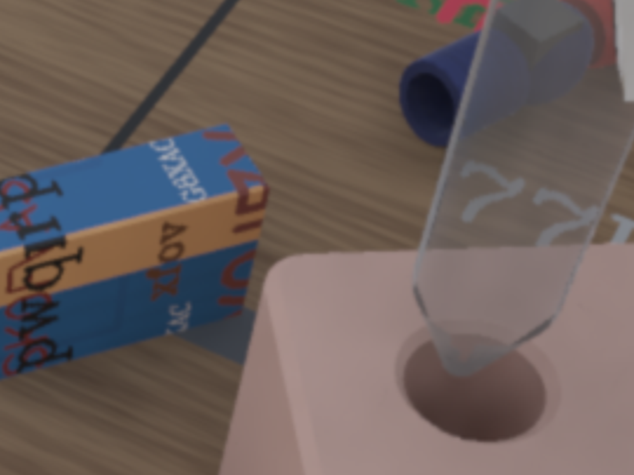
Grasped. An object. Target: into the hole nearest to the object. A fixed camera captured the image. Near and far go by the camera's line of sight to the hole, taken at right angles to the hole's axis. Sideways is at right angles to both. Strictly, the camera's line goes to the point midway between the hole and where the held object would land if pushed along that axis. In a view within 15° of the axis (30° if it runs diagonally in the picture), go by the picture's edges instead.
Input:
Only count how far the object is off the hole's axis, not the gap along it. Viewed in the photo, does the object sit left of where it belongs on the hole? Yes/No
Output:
Yes
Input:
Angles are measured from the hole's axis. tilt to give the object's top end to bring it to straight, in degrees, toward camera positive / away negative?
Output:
-7°
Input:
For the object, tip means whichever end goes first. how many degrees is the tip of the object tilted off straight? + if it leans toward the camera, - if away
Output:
-7°
